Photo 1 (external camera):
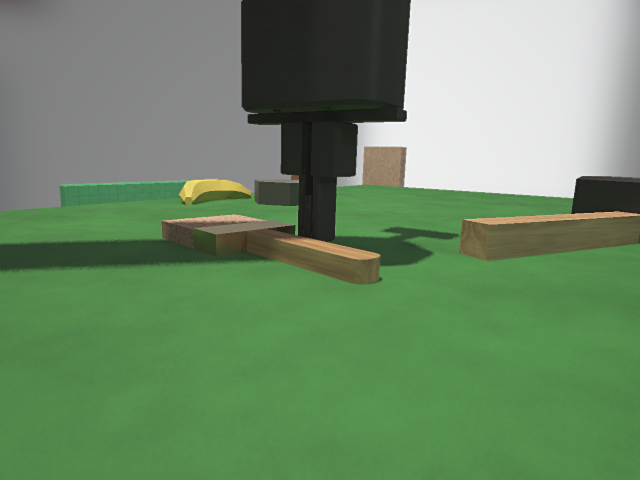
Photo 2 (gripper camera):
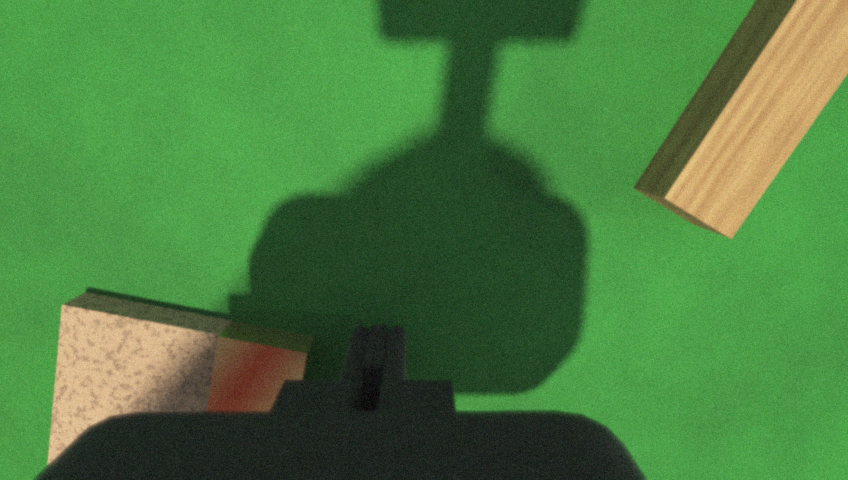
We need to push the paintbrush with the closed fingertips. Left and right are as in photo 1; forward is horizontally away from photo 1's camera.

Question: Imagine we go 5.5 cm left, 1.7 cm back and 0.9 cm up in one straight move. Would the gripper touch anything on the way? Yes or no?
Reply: Yes
